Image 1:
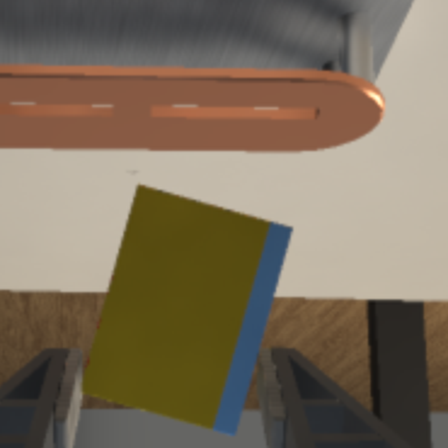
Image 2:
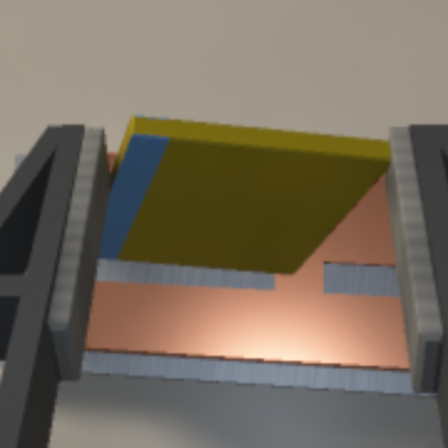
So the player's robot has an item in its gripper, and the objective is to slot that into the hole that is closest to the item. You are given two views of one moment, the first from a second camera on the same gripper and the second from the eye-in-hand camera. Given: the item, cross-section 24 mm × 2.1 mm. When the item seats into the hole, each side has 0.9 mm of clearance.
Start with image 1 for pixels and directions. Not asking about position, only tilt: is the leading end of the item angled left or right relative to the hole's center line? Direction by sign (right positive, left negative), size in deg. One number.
17
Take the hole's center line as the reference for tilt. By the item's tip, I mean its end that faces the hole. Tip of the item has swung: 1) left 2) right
2
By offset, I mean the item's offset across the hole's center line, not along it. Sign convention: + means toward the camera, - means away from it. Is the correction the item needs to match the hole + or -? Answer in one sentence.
The correction is -.
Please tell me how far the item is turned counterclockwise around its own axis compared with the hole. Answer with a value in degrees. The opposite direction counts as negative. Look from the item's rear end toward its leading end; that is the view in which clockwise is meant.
2
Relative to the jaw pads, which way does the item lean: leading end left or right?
Right
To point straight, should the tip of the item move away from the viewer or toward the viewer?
away
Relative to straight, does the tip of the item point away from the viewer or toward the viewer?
toward
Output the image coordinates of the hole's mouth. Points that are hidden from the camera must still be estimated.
(235, 112)
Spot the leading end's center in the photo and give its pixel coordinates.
(215, 206)
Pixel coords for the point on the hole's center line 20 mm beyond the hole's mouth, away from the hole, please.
(237, 237)
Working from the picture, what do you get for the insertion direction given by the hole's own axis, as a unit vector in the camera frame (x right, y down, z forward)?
[-0.01, -0.98, 0.22]
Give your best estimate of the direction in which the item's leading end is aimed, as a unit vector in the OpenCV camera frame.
[0.27, -0.96, 0.02]
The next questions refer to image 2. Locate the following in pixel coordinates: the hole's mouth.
(173, 269)
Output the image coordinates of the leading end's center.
(190, 258)
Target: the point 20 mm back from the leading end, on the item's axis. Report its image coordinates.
(232, 190)
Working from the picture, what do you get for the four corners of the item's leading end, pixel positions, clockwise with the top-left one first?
(86, 240), (291, 258), (292, 276), (85, 258)
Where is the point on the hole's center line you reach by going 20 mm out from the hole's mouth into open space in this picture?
(157, 244)
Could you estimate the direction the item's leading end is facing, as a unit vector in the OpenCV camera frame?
[-0.14, 0.50, 0.85]
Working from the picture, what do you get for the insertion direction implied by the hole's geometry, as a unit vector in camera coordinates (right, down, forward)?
[0.15, 0.33, 0.93]
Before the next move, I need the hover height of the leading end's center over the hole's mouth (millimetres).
15.4
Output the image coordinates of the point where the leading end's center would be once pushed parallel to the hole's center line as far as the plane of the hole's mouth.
(199, 276)
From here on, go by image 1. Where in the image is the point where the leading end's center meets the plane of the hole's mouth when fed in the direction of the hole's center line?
(213, 110)
